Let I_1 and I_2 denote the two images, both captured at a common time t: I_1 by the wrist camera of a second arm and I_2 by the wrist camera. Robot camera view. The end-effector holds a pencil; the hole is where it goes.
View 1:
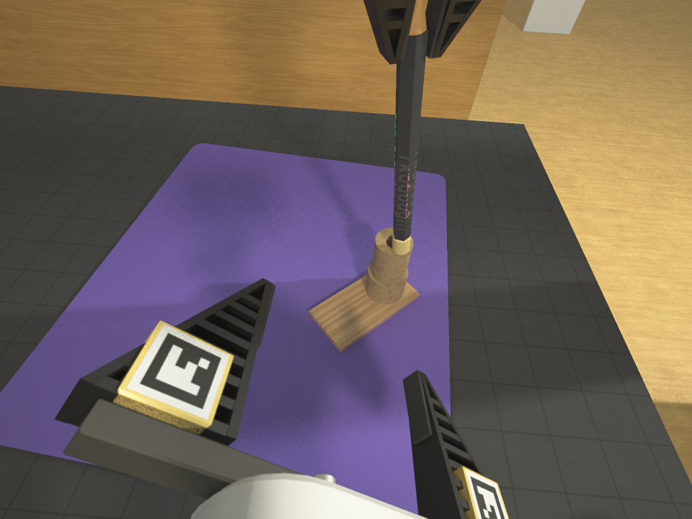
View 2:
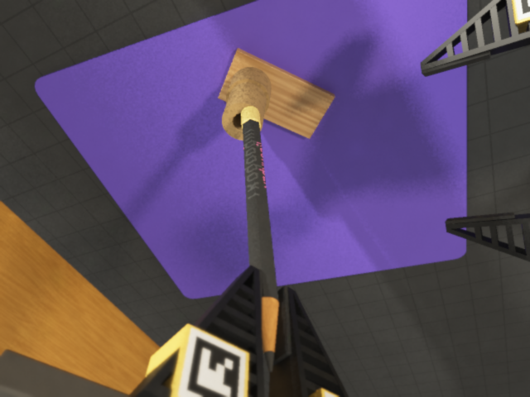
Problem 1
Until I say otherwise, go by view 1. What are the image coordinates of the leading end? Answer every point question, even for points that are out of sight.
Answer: (400, 249)
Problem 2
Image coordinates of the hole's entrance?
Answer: (394, 241)
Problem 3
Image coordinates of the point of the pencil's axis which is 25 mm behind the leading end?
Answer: (402, 221)
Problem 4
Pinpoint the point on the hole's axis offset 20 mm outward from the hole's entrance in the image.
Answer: (399, 216)
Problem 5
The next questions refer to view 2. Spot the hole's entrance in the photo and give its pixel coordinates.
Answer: (242, 122)
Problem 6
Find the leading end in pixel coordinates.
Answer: (250, 113)
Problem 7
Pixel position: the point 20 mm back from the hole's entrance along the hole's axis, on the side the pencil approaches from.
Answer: (237, 140)
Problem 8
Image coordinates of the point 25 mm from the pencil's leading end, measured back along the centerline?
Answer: (252, 139)
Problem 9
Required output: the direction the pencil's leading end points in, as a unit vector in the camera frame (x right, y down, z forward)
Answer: [-0.07, -0.69, 0.72]
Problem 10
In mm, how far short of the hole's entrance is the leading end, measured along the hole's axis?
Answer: 1 mm
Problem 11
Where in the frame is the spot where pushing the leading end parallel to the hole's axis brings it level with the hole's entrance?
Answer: (250, 112)
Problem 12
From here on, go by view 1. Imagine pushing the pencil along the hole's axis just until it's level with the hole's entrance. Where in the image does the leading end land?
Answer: (400, 249)
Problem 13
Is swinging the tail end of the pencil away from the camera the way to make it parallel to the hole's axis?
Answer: yes
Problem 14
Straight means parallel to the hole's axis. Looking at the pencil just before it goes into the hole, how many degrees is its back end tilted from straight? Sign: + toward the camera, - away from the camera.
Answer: +7°
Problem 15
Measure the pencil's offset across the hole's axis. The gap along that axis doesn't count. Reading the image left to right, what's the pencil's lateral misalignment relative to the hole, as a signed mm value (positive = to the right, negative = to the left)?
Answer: +5 mm
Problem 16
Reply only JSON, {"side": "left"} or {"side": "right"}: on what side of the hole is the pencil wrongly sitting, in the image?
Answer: {"side": "right"}
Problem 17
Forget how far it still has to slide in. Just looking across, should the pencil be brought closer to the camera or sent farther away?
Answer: farther away
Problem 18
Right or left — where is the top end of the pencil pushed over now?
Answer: It is pushed over to the left.
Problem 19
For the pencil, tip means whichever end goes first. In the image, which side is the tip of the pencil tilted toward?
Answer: Right
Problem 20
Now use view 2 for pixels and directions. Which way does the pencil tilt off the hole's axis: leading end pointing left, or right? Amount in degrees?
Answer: 9° left
